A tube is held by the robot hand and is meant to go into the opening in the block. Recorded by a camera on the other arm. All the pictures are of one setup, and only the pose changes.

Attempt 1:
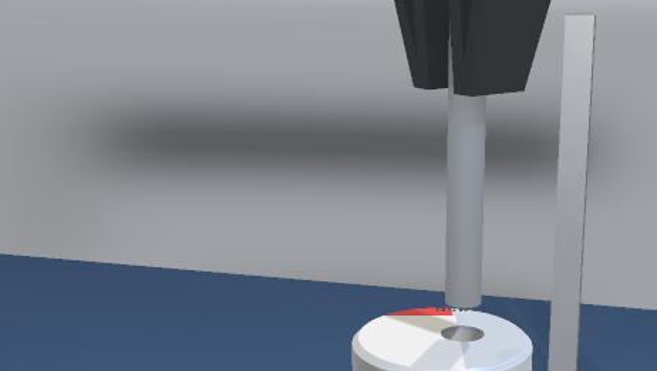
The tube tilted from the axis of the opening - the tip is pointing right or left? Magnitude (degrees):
0°
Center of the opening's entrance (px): [462, 333]

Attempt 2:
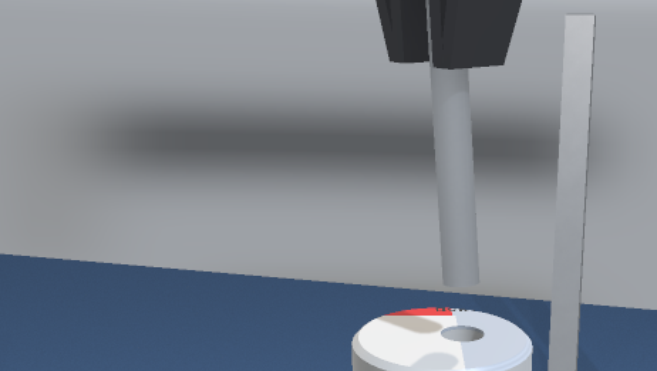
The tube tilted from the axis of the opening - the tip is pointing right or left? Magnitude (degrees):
Right, 4°
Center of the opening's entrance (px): [462, 333]

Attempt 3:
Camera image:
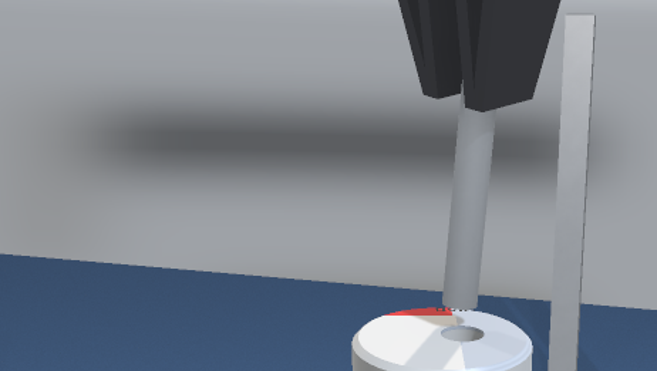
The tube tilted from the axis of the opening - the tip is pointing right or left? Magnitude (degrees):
Left, 4°
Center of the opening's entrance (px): [462, 333]

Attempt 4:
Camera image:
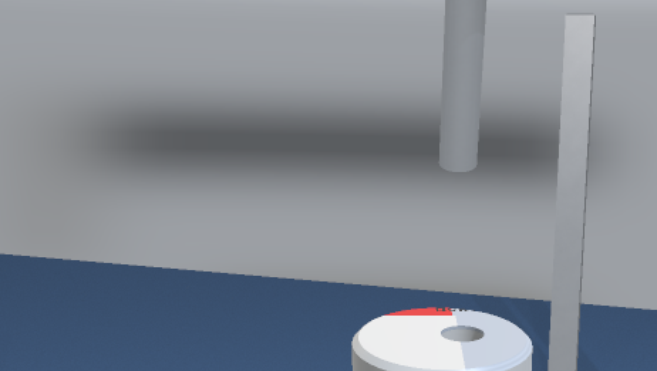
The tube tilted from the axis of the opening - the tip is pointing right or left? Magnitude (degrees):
Left, 2°
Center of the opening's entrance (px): [462, 333]

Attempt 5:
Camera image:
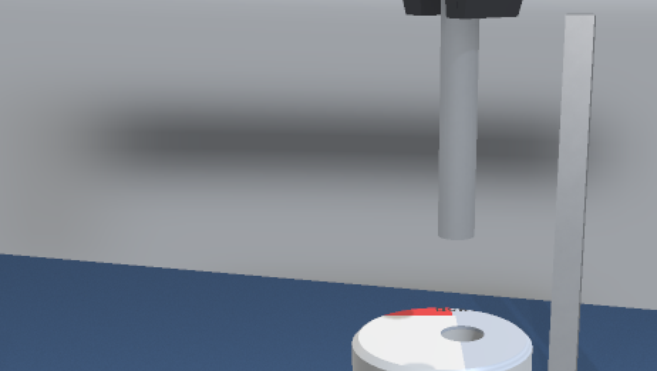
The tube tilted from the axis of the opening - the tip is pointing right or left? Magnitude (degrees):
0°
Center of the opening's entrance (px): [462, 333]

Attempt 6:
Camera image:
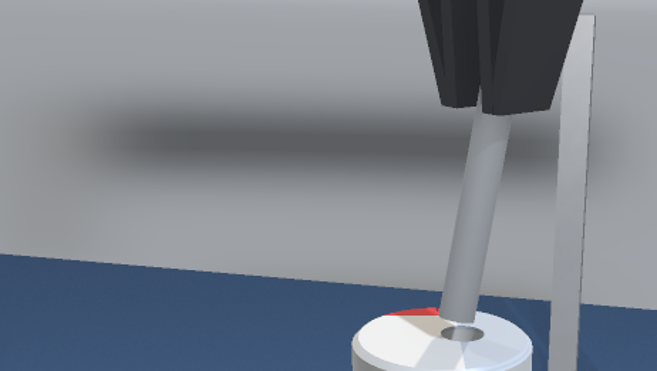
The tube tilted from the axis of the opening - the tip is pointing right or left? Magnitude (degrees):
Left, 9°
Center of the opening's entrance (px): [462, 333]

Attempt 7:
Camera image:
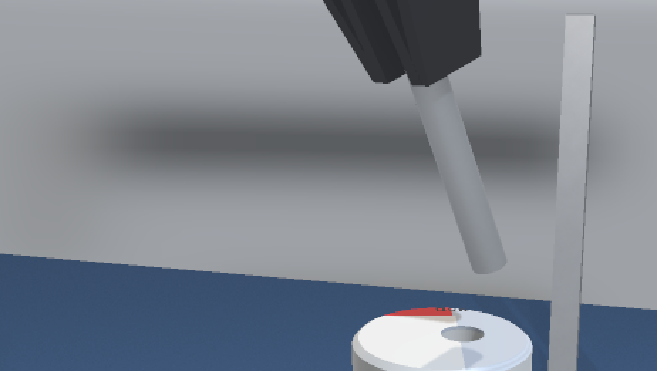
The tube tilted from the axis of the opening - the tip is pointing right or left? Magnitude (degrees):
Right, 18°
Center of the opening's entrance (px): [462, 333]

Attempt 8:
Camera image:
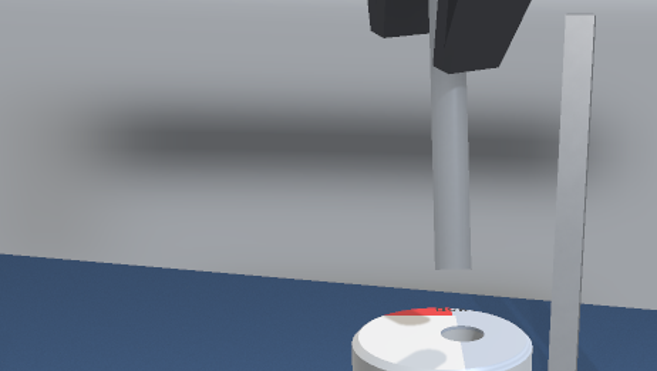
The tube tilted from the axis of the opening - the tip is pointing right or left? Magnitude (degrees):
Right, 2°
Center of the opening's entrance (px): [462, 333]
